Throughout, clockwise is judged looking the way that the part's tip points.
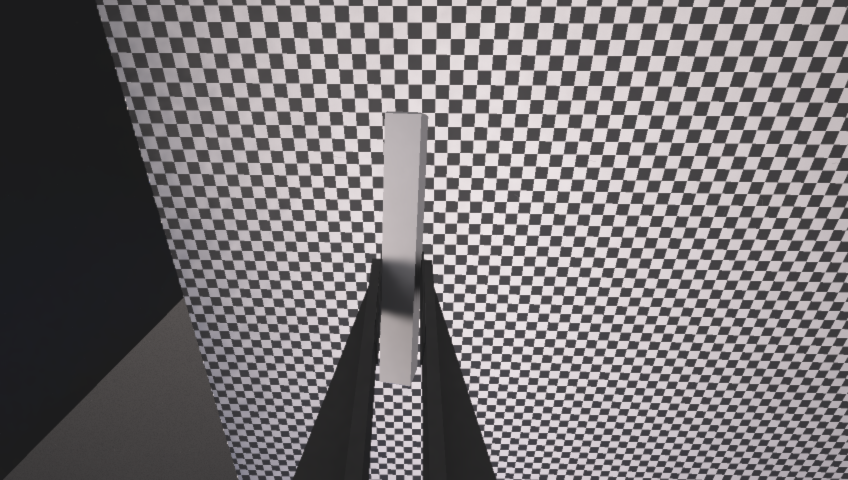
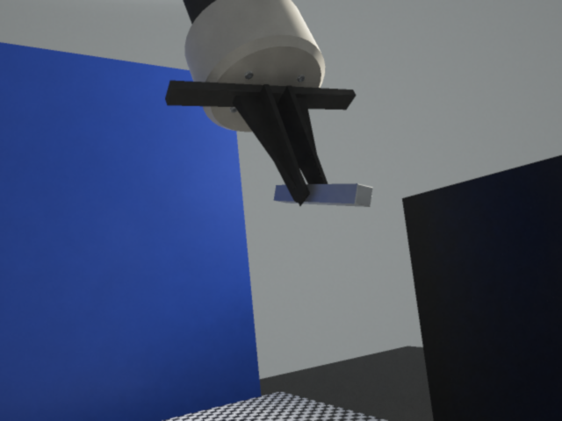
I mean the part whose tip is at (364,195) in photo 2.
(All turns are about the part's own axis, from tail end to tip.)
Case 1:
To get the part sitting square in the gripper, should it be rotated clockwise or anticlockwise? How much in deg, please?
14° clockwise
